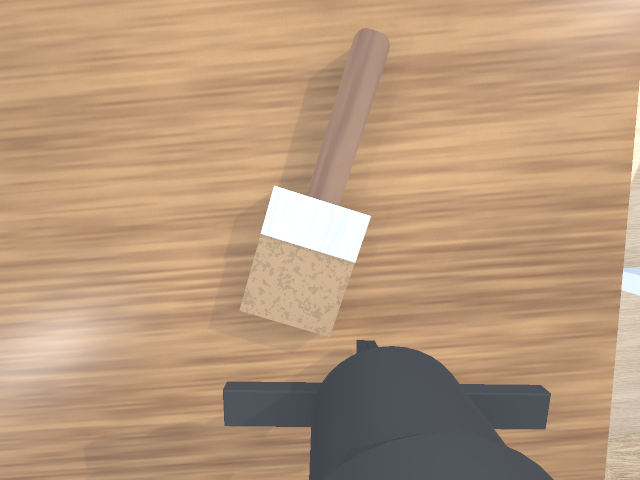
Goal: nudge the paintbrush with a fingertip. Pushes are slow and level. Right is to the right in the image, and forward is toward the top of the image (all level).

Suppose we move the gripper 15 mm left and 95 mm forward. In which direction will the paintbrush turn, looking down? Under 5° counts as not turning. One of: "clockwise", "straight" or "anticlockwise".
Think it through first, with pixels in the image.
The push goes from [365, 344] to [340, 179].
In the image, it goes mostly up.
The center of mass is at [318, 216].
The push's line passes right of the center of mass.
Pushing up, right of the center of mass, turns it counterclockwise.
Answer: anticlockwise
